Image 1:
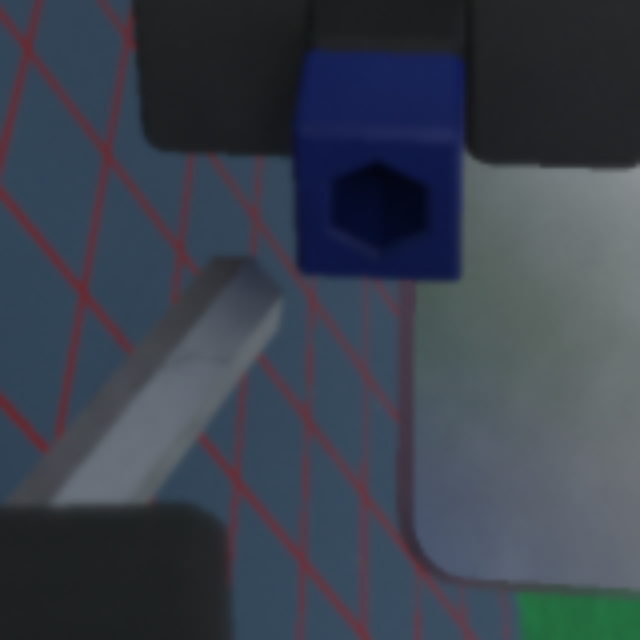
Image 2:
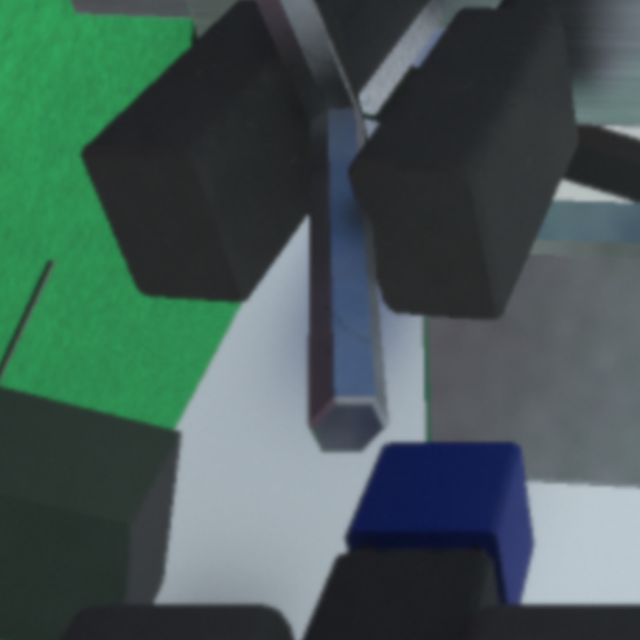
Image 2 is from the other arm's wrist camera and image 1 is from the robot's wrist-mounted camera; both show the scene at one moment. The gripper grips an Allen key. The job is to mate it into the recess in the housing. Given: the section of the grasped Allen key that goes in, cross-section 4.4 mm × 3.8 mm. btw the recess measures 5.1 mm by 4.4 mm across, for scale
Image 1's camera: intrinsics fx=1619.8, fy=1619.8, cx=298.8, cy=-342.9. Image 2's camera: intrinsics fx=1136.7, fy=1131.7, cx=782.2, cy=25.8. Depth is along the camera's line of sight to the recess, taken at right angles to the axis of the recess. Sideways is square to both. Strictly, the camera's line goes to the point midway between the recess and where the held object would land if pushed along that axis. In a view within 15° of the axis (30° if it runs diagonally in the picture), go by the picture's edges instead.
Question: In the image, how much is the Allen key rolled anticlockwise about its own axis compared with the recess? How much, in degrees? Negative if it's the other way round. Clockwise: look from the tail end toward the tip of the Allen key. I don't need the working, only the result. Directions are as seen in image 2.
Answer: -10.9
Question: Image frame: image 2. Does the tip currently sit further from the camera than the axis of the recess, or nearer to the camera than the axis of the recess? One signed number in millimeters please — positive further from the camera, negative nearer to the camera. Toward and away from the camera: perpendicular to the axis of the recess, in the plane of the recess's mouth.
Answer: -1.4
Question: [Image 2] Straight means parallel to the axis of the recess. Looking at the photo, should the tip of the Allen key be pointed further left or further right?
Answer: It should be pointed further left.
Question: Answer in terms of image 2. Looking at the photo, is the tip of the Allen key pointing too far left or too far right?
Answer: It's pointing too far right.
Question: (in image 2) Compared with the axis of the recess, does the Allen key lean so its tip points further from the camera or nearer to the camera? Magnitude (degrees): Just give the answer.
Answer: Nearer, 11.2 degrees
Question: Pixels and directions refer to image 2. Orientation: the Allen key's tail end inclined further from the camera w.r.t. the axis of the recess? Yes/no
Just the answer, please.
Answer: Yes
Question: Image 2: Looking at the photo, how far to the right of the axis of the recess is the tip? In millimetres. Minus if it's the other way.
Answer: -7.2
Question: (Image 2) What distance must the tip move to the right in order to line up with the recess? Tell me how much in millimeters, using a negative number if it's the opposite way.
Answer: 7.2
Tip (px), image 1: (248, 288)
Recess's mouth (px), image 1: (377, 210)
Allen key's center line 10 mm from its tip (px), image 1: (133, 433)
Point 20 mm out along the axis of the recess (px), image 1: (344, 592)
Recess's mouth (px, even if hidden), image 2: (461, 492)
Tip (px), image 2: (349, 428)
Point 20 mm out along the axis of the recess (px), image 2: (531, 272)
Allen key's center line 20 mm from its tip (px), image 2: (341, 242)
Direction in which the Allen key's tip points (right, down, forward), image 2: [0.36, 0.36, -0.86]
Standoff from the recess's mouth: 0.9 mm
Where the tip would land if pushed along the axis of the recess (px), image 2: (343, 439)
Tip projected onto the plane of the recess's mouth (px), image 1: (250, 275)
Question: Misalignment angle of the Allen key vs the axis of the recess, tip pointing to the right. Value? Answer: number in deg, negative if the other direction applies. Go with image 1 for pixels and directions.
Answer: 21.0
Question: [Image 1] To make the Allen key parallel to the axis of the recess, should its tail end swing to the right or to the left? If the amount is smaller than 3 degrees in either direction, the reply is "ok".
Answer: Right
